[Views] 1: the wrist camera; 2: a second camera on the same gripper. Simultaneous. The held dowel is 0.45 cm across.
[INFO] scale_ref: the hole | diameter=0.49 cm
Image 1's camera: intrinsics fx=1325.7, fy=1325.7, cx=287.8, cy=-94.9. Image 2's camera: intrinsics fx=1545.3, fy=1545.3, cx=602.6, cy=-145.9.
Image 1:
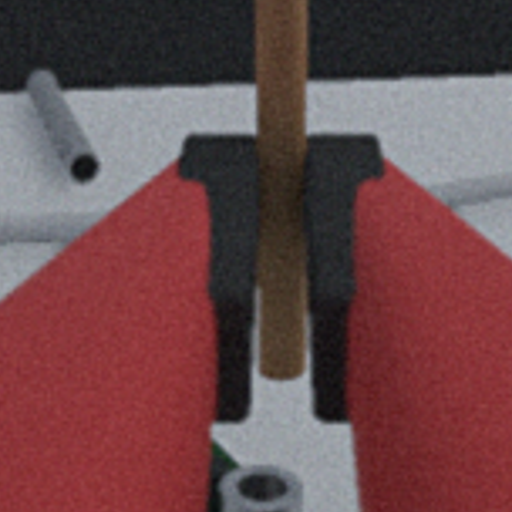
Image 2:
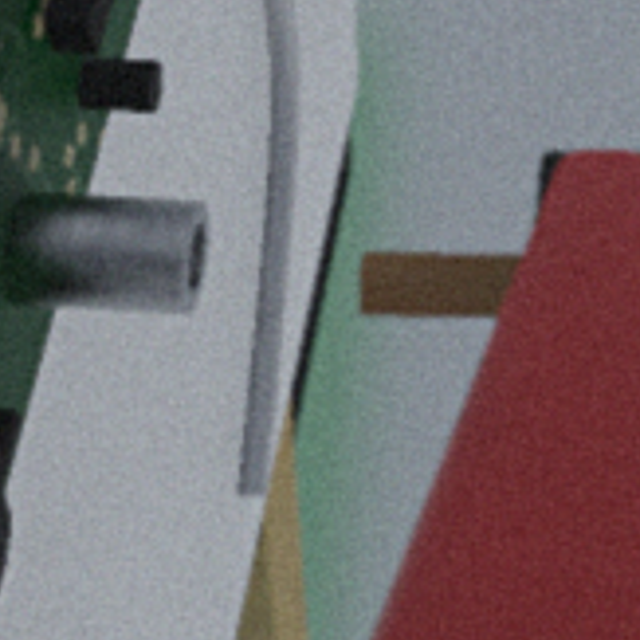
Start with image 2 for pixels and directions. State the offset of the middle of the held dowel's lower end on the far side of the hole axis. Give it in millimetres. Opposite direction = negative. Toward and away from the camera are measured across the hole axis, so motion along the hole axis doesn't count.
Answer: 0.7
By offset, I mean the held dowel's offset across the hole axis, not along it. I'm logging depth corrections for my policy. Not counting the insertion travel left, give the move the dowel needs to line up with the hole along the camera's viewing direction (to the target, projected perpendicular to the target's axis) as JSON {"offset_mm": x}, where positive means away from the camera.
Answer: {"offset_mm": -0.7}
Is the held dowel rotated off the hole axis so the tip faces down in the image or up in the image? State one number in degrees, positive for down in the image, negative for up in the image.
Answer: 2
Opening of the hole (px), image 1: [262, 487]
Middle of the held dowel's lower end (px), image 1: [281, 369]
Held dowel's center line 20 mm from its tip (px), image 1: [281, 163]
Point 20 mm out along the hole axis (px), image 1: [270, 286]
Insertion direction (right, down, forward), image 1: [-0.04, 0.99, 0.13]
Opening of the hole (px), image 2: [196, 257]
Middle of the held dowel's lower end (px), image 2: [363, 283]
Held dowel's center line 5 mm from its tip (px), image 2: [433, 284]
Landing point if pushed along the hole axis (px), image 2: [196, 274]
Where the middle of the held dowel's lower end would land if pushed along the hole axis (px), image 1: [276, 488]
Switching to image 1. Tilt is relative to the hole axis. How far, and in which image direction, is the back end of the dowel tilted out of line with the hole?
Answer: 2° to the left
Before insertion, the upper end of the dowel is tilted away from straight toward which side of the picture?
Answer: Left
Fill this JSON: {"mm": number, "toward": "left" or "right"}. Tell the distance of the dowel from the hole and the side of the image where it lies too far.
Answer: {"mm": 1.4, "toward": "right"}
